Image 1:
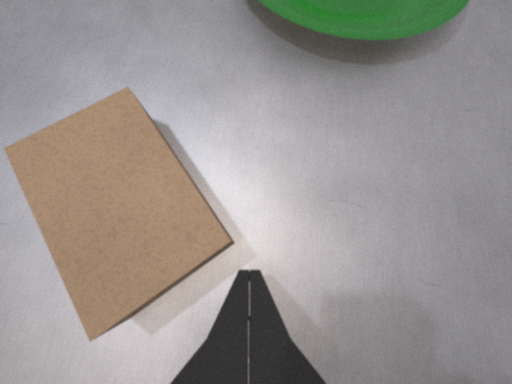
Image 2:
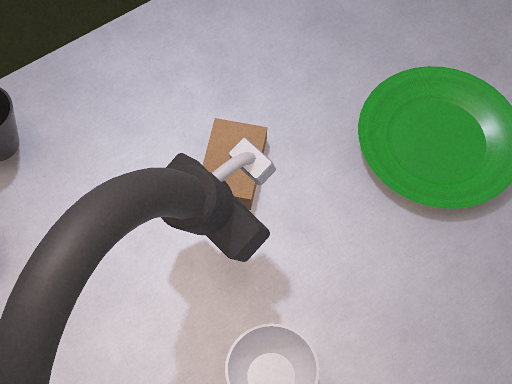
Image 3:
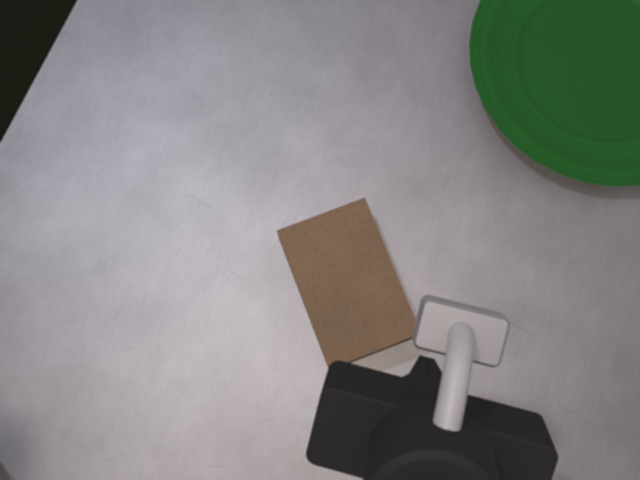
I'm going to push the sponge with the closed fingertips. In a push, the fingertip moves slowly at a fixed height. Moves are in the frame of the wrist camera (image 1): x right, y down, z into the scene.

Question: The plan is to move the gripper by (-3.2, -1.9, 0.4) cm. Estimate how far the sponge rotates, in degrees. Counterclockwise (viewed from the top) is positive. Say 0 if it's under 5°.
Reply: 0

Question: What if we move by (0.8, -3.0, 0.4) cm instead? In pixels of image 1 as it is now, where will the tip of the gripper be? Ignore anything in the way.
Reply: (264, 223)

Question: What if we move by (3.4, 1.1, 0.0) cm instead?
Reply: (314, 302)
